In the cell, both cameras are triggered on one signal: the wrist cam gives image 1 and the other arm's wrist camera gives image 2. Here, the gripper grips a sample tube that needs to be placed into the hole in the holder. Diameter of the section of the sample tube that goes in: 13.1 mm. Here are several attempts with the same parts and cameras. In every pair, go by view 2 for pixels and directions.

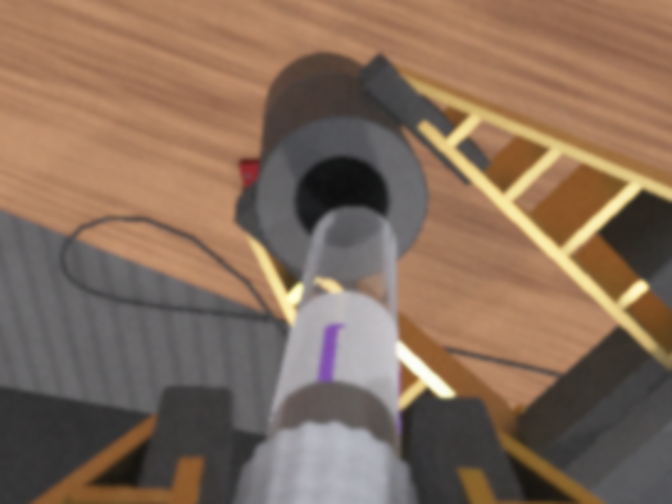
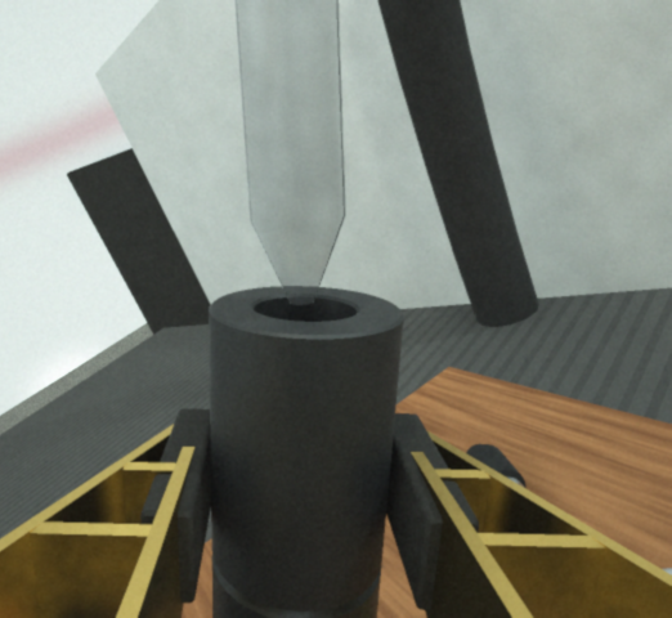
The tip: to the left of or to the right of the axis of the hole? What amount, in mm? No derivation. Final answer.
0.5 mm left
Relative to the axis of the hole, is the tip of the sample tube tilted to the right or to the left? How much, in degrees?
5° right
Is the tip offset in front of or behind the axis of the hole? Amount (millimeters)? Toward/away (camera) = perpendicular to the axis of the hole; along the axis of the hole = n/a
3.9 mm in front

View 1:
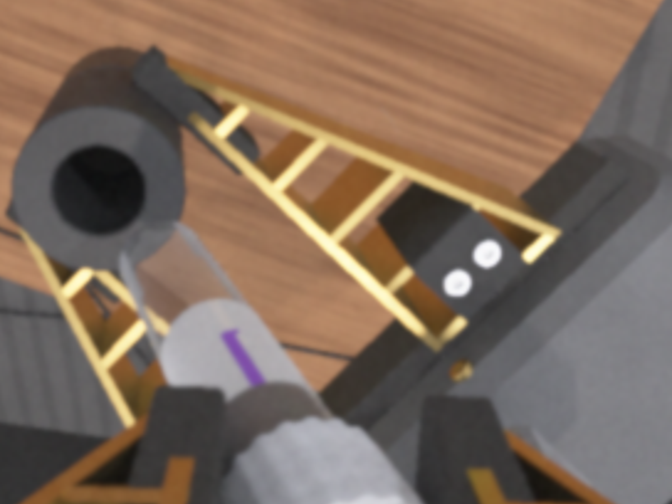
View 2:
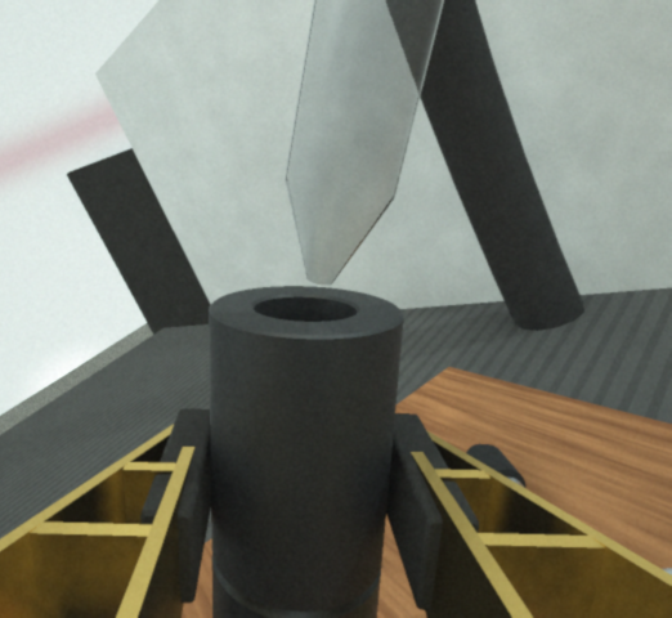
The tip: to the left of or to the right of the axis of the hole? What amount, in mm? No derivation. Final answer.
1.9 mm right
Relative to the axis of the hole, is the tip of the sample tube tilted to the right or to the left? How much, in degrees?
9° left
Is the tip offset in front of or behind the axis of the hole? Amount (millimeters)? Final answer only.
10.2 mm in front

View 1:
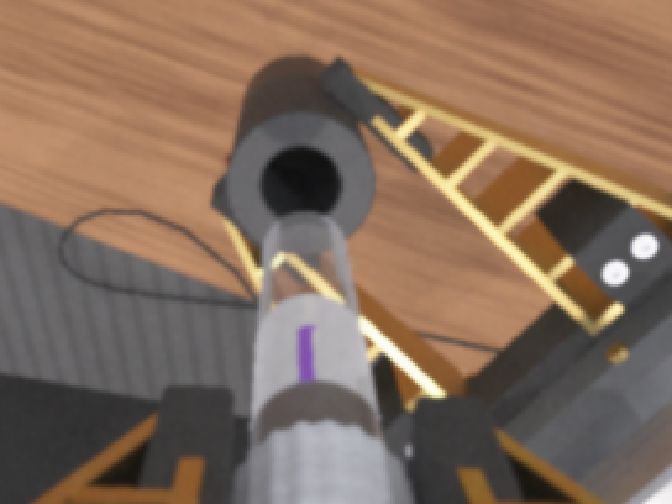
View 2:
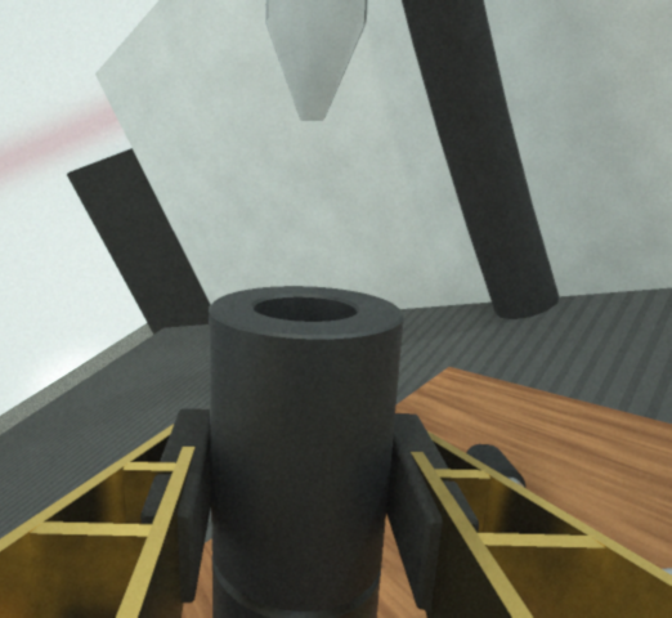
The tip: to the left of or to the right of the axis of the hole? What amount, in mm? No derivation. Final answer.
0.0 mm
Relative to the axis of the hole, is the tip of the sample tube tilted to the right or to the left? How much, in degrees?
0°
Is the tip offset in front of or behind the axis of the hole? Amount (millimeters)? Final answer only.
0.0 mm

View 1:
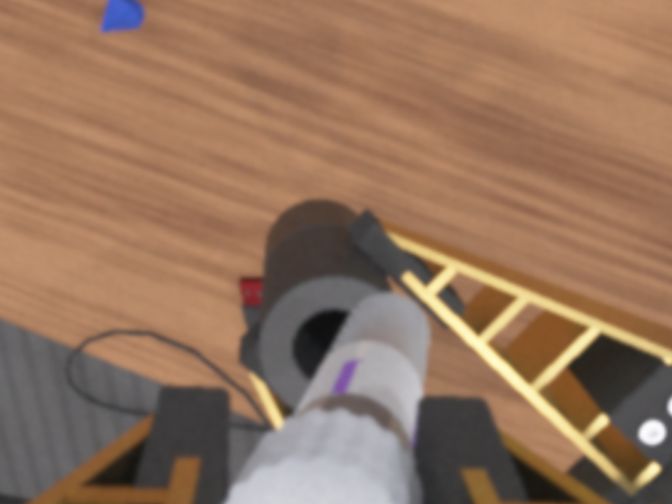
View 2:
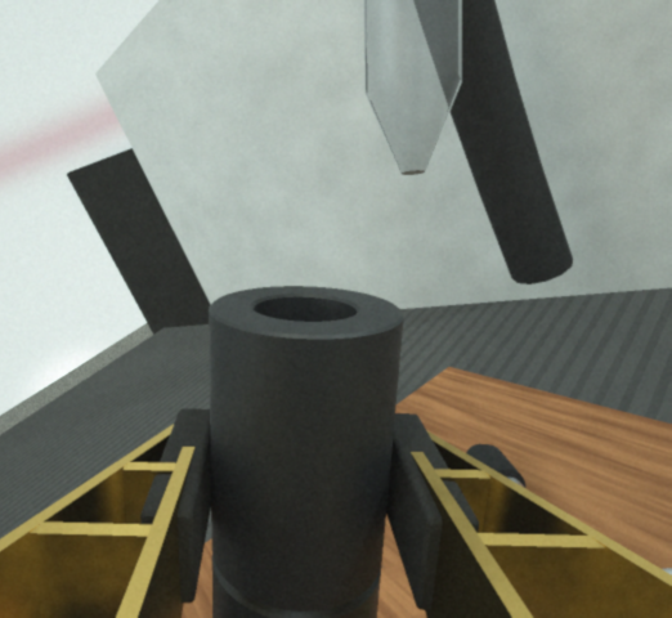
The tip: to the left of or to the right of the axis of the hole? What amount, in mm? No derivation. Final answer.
14.3 mm right
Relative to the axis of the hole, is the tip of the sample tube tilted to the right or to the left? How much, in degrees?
4° right
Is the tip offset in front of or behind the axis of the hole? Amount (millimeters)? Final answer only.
4.7 mm behind
